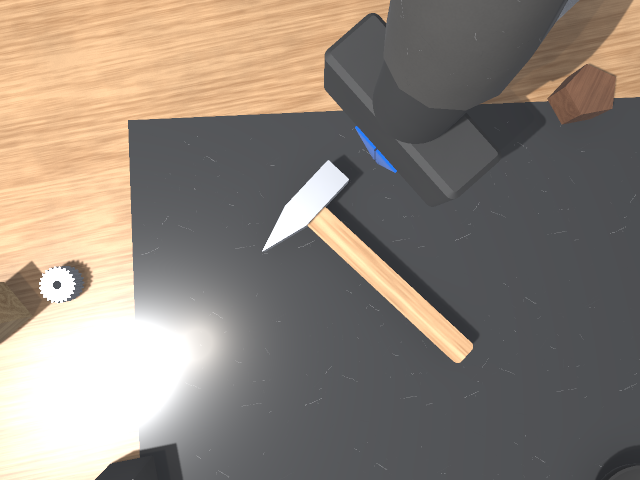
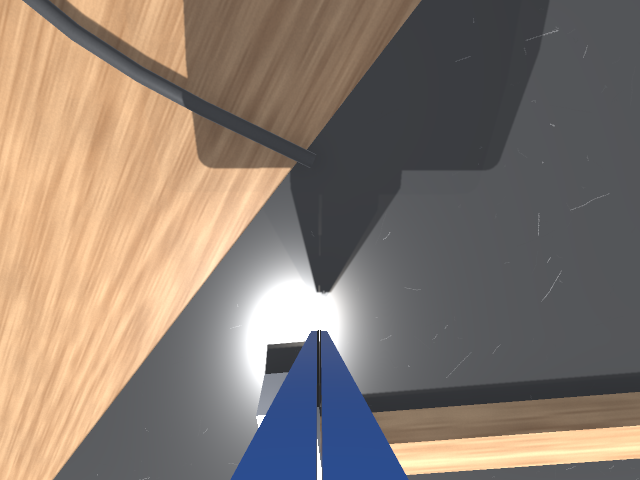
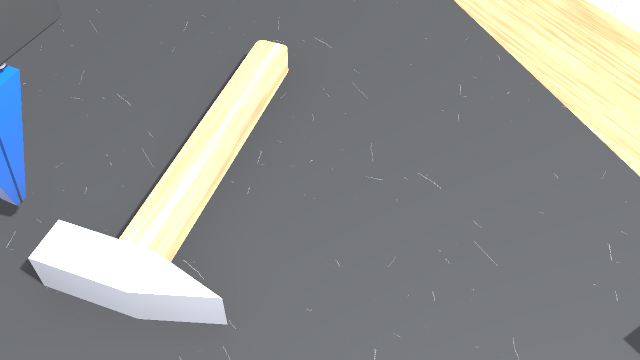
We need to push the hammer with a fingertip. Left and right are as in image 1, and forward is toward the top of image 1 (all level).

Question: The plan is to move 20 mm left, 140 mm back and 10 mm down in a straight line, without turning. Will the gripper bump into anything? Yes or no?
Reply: Yes
